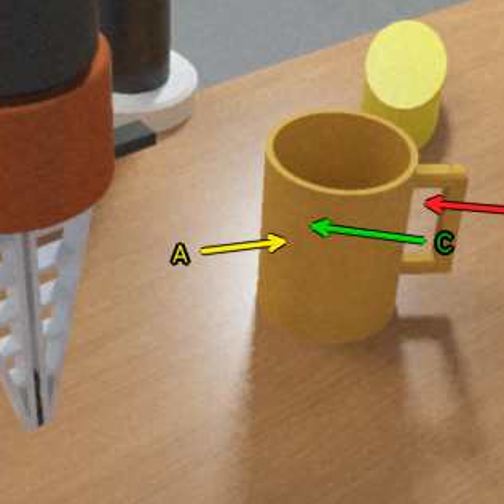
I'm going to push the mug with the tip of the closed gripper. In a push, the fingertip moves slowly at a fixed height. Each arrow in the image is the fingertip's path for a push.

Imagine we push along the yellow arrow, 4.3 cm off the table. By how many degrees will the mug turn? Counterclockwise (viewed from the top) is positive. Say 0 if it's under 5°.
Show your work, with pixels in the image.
The push goes from [202, 251] to [282, 241].
In the image, it goes mostly right.
The center of mass is at [344, 235].
The push's line passes through the center of mass.
Pushing right, through the center of mass, slides it with almost no turn.
Answer: 0
